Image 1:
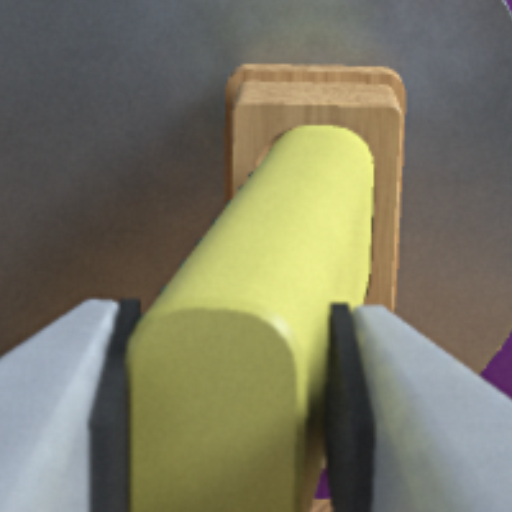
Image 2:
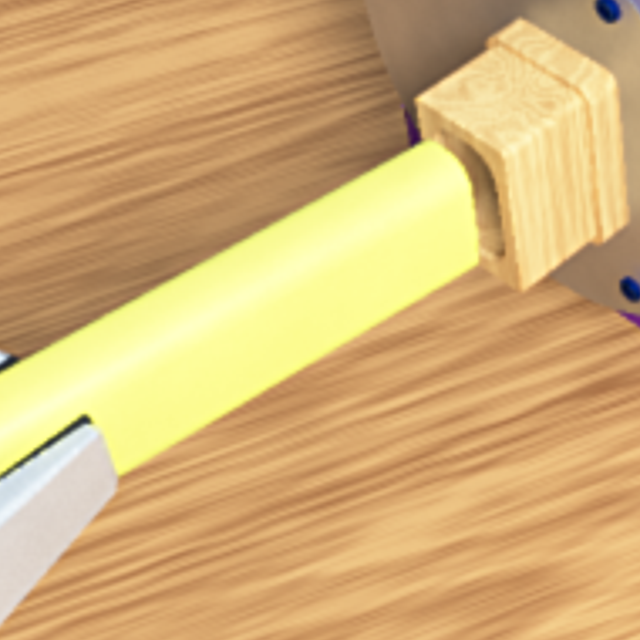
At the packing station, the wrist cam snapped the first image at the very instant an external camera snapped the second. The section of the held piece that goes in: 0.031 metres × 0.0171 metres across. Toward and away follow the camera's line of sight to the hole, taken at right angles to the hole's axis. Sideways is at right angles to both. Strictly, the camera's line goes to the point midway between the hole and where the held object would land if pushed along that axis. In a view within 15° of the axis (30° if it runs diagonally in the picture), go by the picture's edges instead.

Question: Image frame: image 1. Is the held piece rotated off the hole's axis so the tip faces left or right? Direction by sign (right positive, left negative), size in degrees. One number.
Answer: 6

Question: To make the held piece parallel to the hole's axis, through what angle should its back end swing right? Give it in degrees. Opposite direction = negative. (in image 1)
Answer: 6
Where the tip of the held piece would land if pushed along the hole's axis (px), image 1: (318, 213)

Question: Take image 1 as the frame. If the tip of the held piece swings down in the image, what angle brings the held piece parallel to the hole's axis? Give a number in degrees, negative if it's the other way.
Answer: -2

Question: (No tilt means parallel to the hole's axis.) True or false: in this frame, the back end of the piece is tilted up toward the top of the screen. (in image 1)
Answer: True

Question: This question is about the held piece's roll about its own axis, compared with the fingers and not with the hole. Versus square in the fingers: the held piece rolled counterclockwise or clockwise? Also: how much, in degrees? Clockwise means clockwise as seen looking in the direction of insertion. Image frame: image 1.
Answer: 0 degrees
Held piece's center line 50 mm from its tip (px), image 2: (246, 319)
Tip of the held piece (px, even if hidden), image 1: (319, 219)

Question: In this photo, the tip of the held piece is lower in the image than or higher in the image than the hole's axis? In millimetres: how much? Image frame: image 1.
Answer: Higher, 2.5 mm

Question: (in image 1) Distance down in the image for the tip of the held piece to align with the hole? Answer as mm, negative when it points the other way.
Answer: 2.5
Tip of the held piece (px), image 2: (453, 202)
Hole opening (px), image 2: (469, 196)
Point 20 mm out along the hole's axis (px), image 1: (315, 258)
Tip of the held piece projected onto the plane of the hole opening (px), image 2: (470, 189)
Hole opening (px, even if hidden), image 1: (313, 227)
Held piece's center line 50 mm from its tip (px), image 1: (285, 295)
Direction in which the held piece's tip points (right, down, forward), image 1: [0.14, -0.25, 0.96]
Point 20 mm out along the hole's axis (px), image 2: (397, 248)

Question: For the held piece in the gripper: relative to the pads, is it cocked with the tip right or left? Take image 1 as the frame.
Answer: Right
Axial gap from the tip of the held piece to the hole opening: 4.9 mm
